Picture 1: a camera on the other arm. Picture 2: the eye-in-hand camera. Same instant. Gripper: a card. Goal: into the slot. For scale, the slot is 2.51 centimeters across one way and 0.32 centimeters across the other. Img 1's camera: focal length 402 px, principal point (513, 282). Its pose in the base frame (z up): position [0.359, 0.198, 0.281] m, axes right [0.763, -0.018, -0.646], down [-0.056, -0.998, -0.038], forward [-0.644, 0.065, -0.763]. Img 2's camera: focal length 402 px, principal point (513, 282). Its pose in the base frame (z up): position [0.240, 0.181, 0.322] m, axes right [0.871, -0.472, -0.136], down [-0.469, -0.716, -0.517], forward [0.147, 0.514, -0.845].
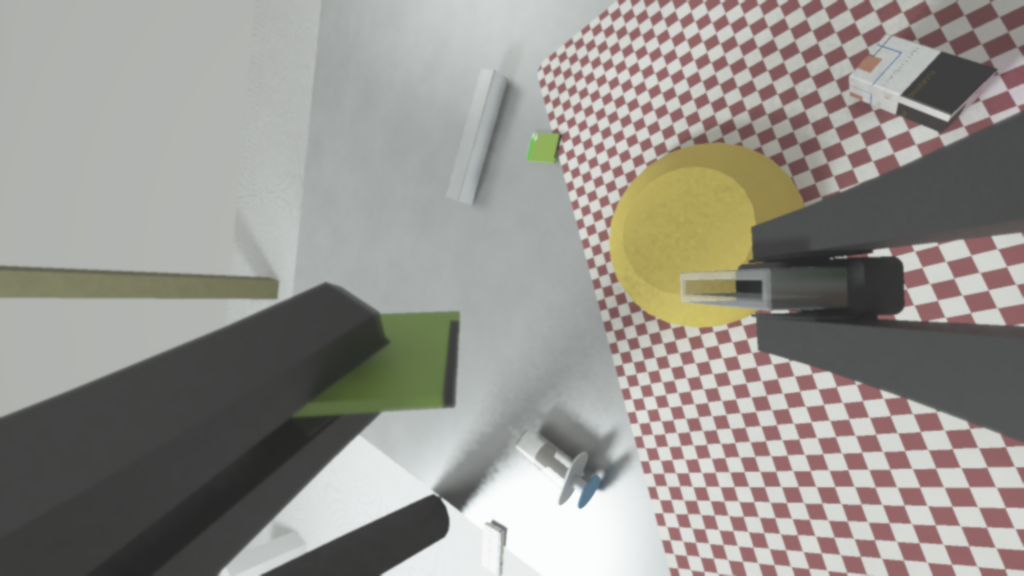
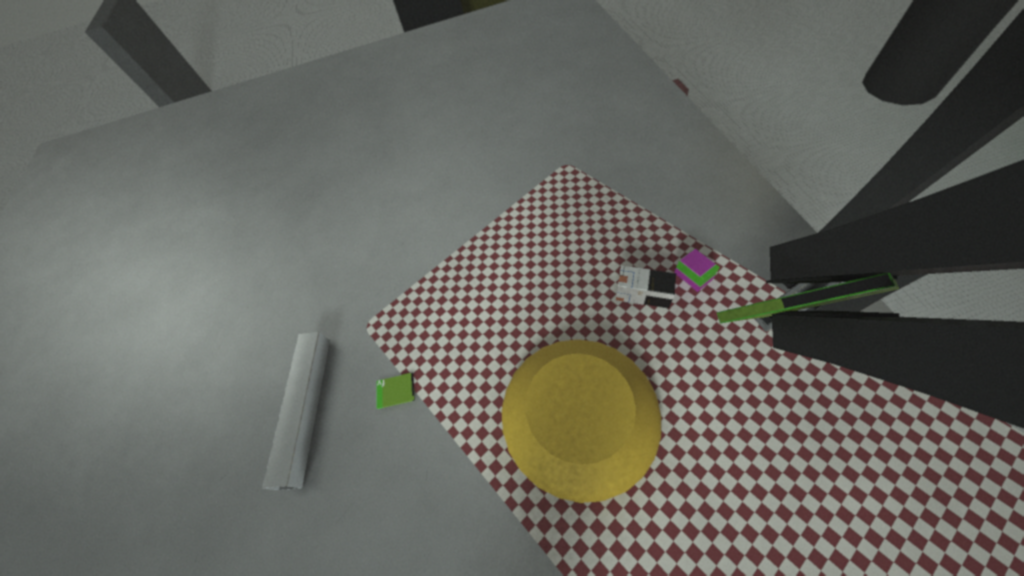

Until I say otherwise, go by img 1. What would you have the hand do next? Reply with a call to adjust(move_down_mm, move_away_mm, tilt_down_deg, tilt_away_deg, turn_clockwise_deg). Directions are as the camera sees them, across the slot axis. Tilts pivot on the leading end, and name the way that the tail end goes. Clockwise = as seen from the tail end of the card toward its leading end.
adjust(-9.4, 9.6, 0, 0, -24)
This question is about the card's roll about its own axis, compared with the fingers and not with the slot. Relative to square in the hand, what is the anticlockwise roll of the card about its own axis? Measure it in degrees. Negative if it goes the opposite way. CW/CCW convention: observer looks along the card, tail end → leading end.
14.7
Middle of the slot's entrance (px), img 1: (716, 288)
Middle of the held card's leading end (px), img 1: (458, 351)
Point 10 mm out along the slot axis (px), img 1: (667, 289)
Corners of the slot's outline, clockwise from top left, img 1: (683, 280), (760, 279), (760, 299), (683, 294)
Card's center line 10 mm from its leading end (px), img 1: (394, 354)
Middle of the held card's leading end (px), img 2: (824, 299)
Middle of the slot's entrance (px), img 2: (796, 298)
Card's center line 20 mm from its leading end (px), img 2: (807, 300)
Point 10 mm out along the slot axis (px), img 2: (790, 298)
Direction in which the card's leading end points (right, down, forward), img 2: [0.70, 0.02, 0.71]
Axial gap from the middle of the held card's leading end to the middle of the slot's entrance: 50 mm
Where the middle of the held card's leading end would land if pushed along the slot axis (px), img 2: (849, 298)
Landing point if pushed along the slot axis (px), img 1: (753, 338)
